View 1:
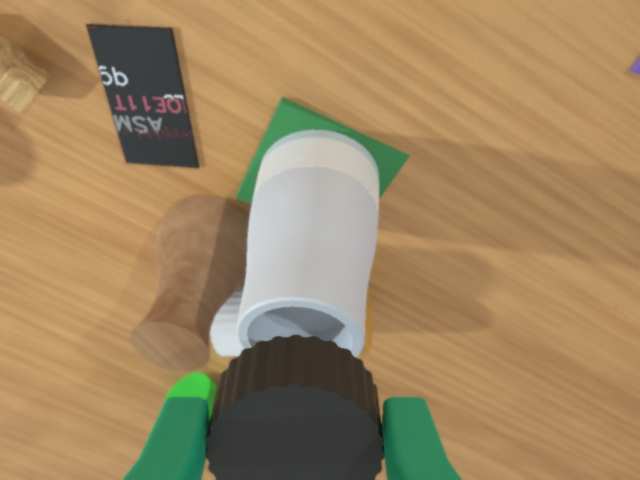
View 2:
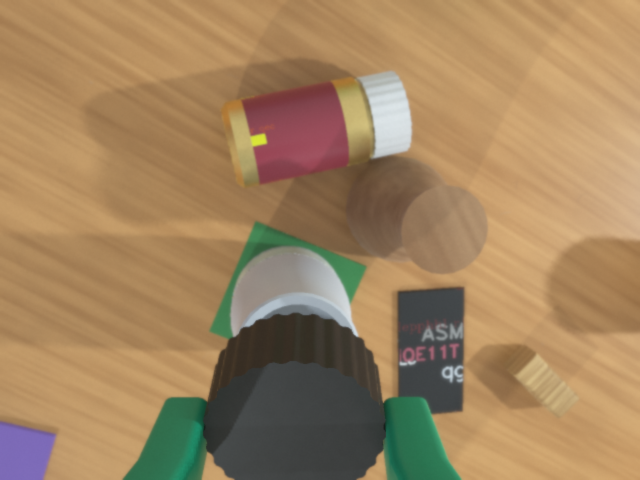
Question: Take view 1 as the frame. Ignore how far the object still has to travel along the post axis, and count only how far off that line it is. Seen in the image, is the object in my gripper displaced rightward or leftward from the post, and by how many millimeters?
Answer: Rightward, 1 mm

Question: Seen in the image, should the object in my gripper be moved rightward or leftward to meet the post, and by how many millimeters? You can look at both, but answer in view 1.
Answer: Leftward, 1 mm

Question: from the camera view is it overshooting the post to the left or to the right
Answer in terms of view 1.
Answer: to the right

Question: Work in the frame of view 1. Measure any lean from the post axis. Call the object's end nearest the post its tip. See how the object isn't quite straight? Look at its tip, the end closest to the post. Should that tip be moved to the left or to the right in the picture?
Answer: Right

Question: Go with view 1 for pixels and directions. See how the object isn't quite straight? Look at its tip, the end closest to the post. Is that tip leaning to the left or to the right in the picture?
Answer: Left

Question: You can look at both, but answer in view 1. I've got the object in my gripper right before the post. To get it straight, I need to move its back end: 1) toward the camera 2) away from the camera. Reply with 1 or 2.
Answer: 2

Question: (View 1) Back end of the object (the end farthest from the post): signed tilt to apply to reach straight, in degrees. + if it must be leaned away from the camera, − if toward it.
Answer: 19°
